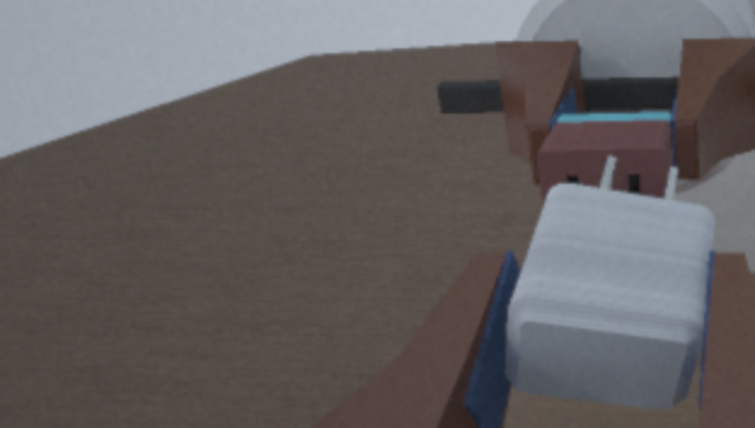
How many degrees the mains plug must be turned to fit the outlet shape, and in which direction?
13° counterclockwise
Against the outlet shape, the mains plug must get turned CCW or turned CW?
CCW
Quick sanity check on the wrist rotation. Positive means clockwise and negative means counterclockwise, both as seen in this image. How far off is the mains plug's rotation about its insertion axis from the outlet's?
13°
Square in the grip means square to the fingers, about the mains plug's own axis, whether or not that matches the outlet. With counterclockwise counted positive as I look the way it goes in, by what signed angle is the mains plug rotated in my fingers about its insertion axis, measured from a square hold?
-13°
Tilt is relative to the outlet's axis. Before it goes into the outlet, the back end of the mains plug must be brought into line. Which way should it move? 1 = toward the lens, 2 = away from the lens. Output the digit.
1
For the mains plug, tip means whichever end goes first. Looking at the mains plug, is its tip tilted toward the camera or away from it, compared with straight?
toward
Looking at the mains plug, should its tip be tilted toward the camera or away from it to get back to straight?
away
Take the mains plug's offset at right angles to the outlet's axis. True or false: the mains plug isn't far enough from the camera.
True
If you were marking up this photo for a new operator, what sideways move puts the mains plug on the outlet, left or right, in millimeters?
Left, 6 mm
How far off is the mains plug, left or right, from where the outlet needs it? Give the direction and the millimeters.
6 mm right
